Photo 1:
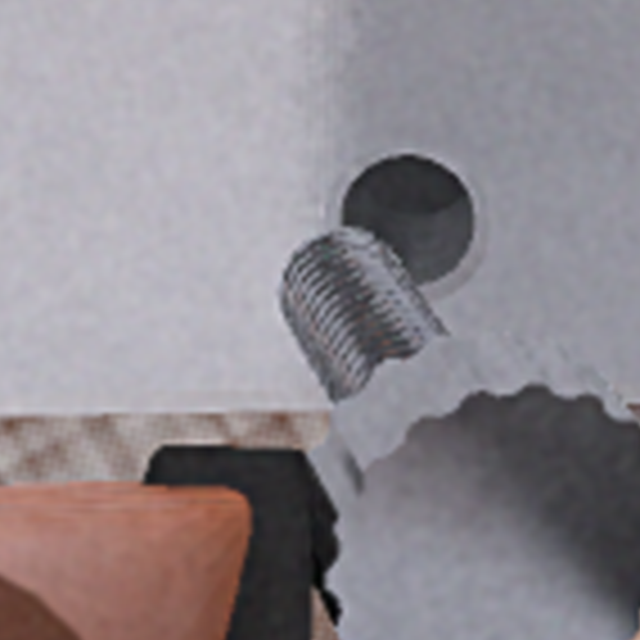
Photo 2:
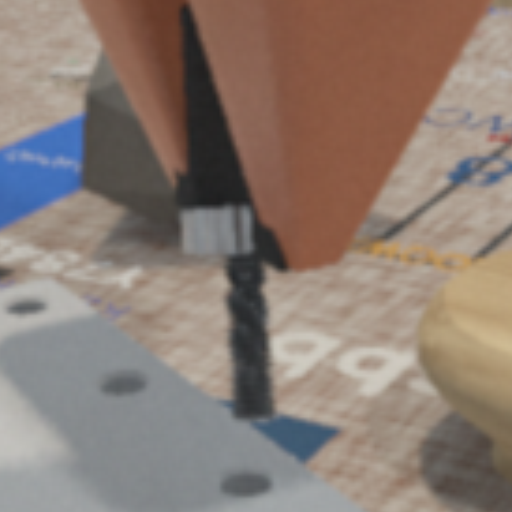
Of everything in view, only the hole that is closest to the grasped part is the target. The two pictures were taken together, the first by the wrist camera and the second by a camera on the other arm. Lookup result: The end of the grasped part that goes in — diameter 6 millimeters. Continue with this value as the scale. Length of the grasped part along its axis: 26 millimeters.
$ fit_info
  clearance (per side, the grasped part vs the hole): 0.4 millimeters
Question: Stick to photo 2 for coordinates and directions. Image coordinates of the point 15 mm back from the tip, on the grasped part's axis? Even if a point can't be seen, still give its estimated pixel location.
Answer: (246, 297)

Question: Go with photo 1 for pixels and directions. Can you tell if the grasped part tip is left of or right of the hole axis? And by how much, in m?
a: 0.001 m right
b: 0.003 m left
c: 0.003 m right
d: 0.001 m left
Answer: b

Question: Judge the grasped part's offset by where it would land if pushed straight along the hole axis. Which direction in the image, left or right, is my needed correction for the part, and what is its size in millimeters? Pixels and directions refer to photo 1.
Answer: Right, 3 mm

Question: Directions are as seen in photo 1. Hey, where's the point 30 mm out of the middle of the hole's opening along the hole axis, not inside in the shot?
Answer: (377, 422)

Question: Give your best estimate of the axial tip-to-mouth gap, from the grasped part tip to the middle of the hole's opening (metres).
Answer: 0.010

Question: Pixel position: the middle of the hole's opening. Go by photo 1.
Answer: (406, 225)

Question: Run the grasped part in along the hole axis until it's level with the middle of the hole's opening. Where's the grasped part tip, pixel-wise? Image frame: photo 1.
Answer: (350, 225)

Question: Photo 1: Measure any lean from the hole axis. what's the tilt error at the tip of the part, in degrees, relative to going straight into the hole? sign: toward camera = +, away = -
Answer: +5°

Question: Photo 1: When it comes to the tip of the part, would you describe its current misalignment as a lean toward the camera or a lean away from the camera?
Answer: Toward

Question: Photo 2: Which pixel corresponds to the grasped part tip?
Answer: (254, 418)

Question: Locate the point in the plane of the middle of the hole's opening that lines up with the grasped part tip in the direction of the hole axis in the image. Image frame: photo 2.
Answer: (257, 490)

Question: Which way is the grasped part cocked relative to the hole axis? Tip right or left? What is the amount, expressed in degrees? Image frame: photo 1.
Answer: 19° left

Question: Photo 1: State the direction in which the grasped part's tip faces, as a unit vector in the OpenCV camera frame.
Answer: [-0.31, -0.31, 0.90]

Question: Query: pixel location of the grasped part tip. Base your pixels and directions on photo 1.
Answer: (337, 284)

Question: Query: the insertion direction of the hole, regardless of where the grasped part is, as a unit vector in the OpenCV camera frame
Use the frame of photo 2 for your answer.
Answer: [0.01, 0.84, 0.54]

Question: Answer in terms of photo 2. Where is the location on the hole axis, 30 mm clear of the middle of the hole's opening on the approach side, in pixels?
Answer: (237, 263)

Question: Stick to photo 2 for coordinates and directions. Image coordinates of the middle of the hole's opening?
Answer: (246, 480)
